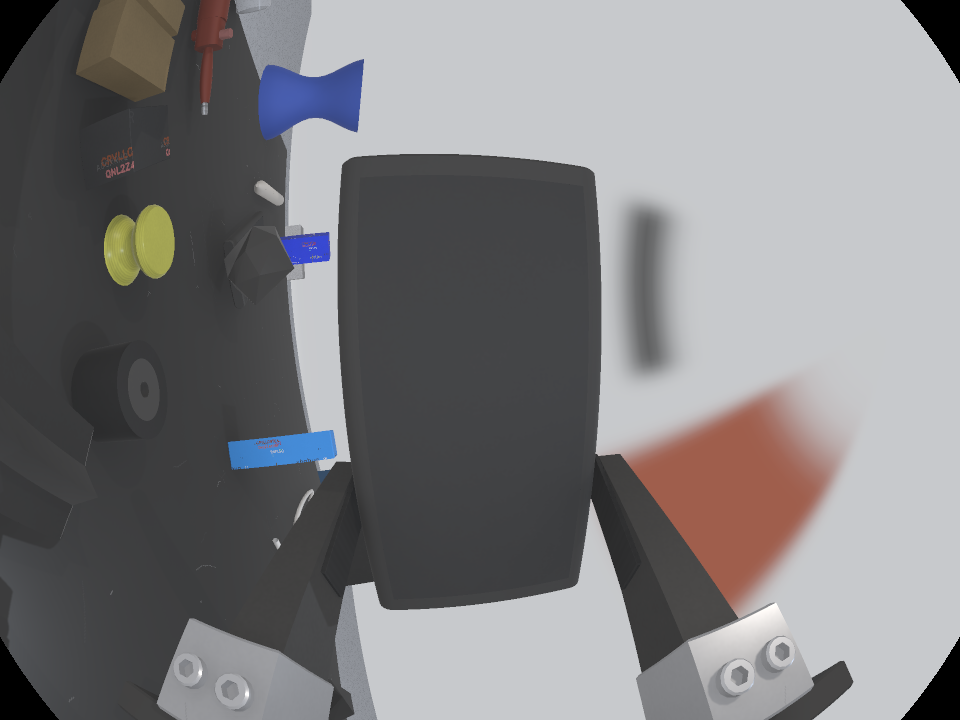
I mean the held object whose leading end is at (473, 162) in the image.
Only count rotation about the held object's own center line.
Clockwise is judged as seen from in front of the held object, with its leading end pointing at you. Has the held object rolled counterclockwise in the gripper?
yes
